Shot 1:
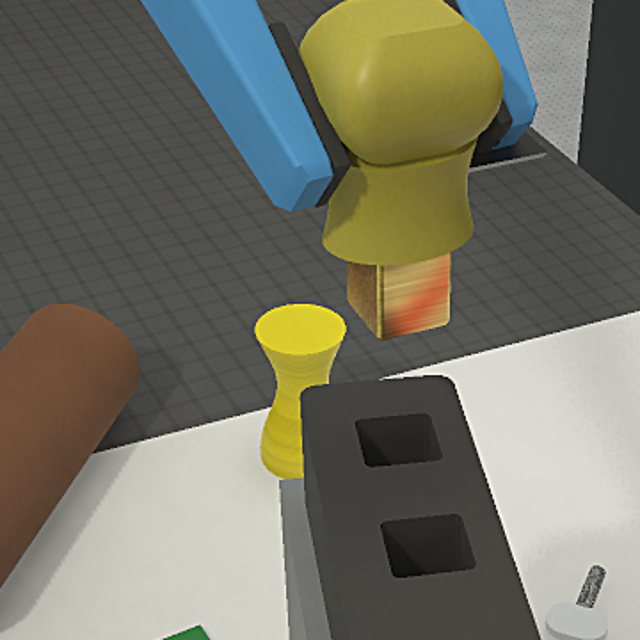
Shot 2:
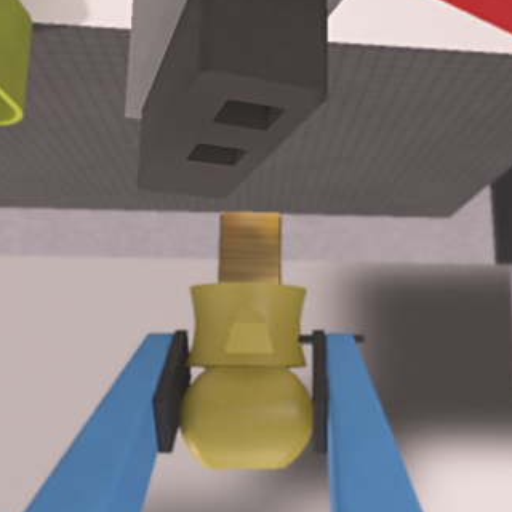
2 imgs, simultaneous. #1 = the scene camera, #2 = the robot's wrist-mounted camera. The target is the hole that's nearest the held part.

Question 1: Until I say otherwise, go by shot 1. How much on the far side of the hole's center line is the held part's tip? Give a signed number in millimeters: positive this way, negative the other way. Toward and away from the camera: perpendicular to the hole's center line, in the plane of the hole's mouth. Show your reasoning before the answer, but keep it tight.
Shot 1: tip at (398, 313), hole at (398, 439)
Shot 2: tip at (249, 219), hole at (248, 115)
Let g be the gap along the axis, d the offset away from shot 1's camera, and s the offset to the right in shot 1
s ≈ -0.1 mm
In shot 1 it looks 17.4 mm out along the axis: 0.78 g + 0.62 d = 17.4
In shot 2 it looks 18.5 mm out along the axis: 0.92 g - 0.36 d + 0.18 s = 18.5
Solving: g = 20.8 mm, d = 1.8 mm
Answer: 1.8

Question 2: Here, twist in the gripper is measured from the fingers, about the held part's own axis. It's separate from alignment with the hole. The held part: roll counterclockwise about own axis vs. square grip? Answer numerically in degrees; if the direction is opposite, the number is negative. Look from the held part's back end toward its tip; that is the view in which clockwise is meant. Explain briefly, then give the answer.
Across its tip, its midline runs from (364, 321) to (431, 305)
Square in the fingers, that would run from (366, 324) to (429, 302)
So it's rolled about 7° clockwise
Answer: -7

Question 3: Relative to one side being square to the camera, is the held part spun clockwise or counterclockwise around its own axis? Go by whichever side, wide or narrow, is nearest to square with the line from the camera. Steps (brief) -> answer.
Across its tip, its midline runs from (364, 321) to (431, 305)
Square to the camera, that would run from (360, 312) to (435, 314)
So it's rolled about 26° counterclockwise
Answer: Counterclockwise

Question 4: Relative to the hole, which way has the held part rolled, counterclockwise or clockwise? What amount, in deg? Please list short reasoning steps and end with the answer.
Across its tip, its midline runs from (364, 321) to (431, 305)
Matched to the hole, that would run from (361, 316) to (435, 310)
So it's rolled about 16° counterclockwise
Answer: Counterclockwise, 16°

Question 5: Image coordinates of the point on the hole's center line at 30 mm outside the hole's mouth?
(399, 262)

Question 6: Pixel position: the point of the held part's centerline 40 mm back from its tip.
(400, 31)

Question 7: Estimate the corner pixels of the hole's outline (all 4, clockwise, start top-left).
(353, 419), (429, 412), (444, 459), (365, 467)

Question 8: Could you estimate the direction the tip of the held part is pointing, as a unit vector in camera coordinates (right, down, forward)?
[-0.07, 0.75, 0.66]

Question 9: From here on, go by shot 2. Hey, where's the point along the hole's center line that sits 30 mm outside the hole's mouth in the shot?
(245, 270)

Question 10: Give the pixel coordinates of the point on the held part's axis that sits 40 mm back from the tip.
(245, 450)

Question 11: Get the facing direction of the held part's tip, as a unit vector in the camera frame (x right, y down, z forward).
[0.00, -0.97, 0.23]

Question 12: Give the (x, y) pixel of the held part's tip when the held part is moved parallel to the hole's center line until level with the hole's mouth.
(252, 112)

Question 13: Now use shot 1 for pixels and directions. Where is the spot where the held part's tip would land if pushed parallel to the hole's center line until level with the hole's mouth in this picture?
(397, 432)

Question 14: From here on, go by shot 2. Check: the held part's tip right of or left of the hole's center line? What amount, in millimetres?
Right, 0.7 mm

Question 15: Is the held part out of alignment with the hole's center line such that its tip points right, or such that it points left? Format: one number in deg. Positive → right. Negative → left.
0
